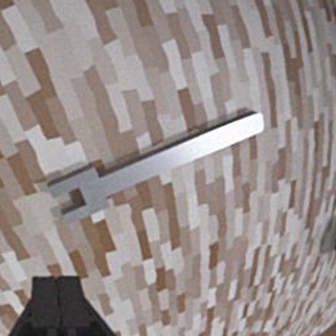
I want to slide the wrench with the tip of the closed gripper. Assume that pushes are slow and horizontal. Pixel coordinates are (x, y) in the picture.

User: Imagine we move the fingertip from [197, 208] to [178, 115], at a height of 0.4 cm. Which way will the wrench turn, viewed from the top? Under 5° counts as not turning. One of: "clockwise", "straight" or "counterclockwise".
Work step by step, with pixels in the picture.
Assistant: In the picture, it goes mostly up.
The center of mass is at [160, 160].
The push's line passes right of the center of mass.
Pushing up, right of the center of mass, turns it counterclockwise.
Answer: counterclockwise
